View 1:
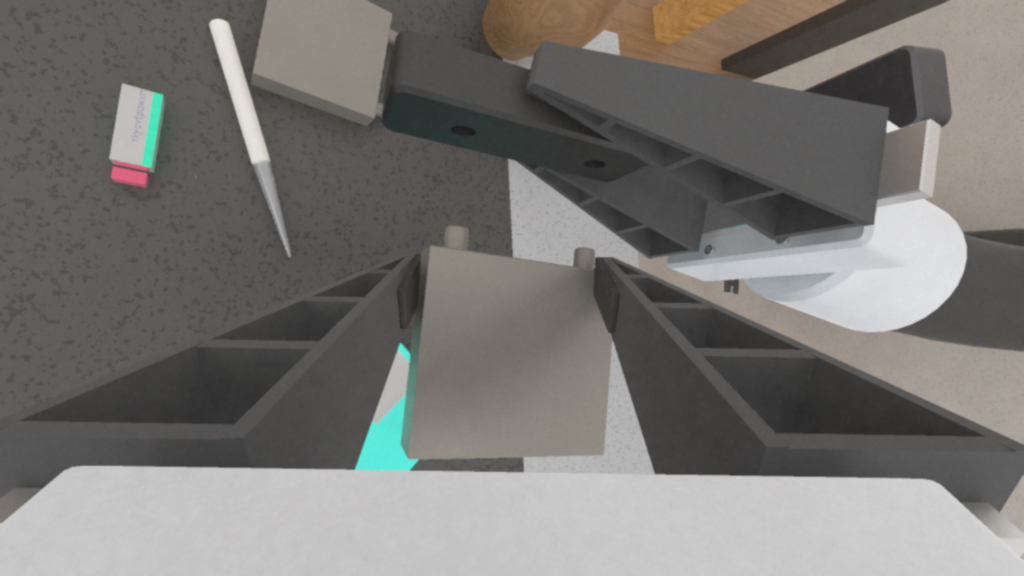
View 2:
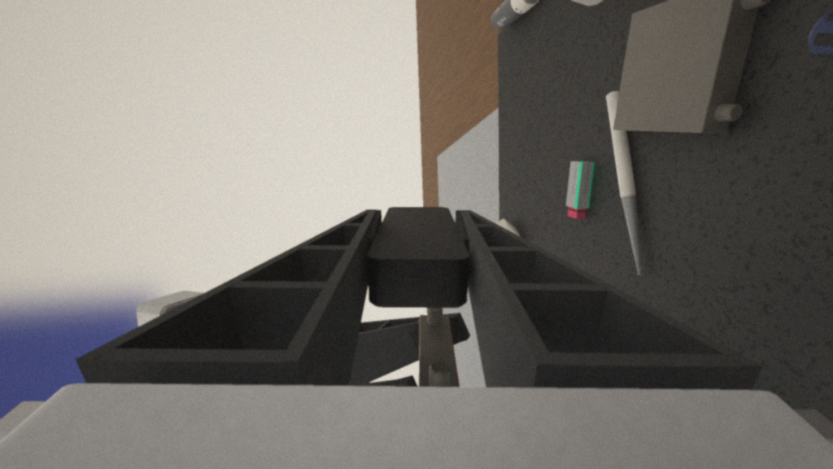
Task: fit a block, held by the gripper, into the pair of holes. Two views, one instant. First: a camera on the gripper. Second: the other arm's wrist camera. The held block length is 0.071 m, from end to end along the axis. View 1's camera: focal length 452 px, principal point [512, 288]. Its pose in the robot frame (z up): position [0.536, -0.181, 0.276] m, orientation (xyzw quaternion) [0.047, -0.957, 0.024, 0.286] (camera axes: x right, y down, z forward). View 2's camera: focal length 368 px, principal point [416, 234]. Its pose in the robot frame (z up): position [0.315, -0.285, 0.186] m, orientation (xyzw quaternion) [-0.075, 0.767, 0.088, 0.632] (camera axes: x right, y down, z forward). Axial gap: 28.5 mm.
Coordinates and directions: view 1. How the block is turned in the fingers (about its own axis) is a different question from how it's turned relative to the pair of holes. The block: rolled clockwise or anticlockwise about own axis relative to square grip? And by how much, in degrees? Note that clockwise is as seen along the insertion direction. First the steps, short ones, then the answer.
Across its leading end, its midline runs from [446, 225] to [593, 250]
Square in the fingers, that would run from [445, 231] to [604, 246]
So it's rolled about 21° clockwise
Answer: 21 degrees clockwise
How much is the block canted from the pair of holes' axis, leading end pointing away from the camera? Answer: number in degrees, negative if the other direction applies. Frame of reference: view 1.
0
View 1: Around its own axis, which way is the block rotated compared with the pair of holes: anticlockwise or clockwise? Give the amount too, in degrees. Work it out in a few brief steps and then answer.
Across its leading end, its midline runs from [446, 225] to [593, 250]
Matched to the pair of holes, that would run from [446, 225] to [593, 250]
So it's rolled about 0°
Answer: 0 degrees
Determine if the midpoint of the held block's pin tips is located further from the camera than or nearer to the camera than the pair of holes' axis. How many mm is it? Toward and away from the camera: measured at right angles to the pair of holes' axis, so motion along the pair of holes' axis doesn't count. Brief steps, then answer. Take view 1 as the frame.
View 1: leading end at [524, 238], pair of holes at [532, 148]
View 2: leading end at [437, 333], pair of holes at [419, 265]
Let g be the gap along the axis, d the offset away from view 1's camera, and s the offset to the right in view 1
s ≈ 0.0 mm
In view 1 it looks 29.5 mm out along the axis: 0.93 g + 0.37 d = 29.5
In view 2 it looks 7.6 mm across the axis (right is positive): 0.92 d - 0.38 s = 7.6
Solving: g = 28.4 mm, d = 8.3 mm
Answer: 8.3 mm further
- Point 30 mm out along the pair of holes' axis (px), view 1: [524, 238]
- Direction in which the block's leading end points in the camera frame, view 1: [0.09, -0.99, 0.08]
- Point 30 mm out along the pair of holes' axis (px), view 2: [418, 332]
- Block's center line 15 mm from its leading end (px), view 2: [436, 365]
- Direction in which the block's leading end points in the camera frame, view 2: [0.01, -0.97, -0.25]
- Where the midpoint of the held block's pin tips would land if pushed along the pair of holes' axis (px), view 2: [438, 268]
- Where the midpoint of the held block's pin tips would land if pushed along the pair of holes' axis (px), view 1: [532, 157]
